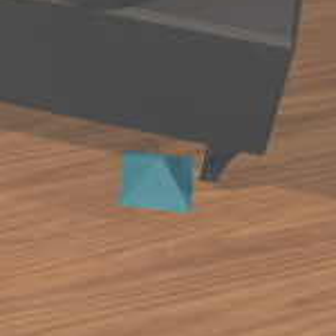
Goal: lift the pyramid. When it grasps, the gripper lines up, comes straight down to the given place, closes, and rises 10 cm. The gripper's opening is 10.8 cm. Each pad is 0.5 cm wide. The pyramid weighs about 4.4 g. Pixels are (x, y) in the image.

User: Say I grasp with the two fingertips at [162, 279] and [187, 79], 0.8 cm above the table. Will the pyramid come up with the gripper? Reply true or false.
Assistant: false
